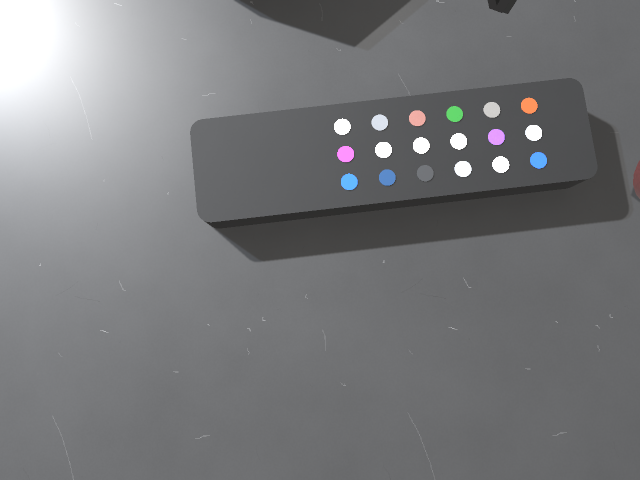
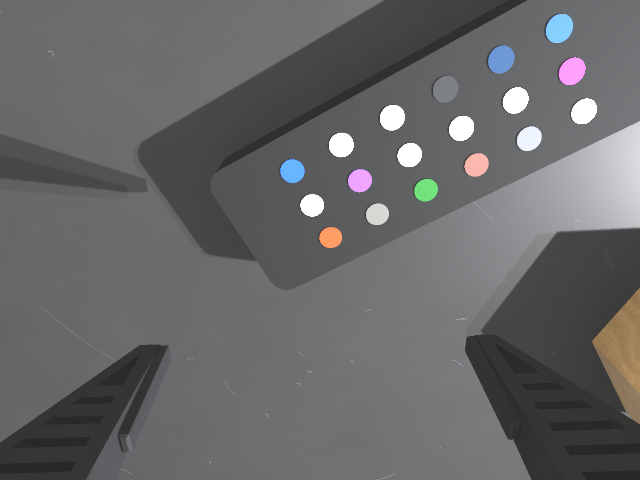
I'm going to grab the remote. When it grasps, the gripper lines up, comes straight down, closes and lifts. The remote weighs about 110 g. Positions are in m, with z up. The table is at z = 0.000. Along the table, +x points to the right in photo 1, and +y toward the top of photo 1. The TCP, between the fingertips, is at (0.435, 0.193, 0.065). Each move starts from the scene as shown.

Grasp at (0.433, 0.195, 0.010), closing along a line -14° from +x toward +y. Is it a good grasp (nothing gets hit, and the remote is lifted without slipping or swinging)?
No.

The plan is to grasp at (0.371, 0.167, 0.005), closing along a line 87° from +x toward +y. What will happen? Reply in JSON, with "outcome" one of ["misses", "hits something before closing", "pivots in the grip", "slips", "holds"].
{"outcome": "holds"}

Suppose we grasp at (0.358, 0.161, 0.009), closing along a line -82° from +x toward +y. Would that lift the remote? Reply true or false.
true

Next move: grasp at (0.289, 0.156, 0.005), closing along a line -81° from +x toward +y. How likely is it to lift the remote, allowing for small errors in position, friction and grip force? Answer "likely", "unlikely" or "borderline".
borderline

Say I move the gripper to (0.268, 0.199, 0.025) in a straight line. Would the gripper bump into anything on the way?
No

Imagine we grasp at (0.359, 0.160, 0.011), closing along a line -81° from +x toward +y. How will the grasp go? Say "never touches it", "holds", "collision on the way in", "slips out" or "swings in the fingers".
holds

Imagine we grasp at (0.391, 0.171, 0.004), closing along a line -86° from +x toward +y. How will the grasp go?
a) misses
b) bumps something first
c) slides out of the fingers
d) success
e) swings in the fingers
d

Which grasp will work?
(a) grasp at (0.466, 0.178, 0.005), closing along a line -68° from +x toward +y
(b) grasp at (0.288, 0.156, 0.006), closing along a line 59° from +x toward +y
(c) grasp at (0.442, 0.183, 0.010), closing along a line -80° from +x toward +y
(c)

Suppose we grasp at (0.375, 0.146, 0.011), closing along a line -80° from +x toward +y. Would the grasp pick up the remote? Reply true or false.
false

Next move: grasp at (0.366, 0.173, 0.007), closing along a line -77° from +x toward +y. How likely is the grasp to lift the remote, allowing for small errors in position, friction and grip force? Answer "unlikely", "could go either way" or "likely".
likely
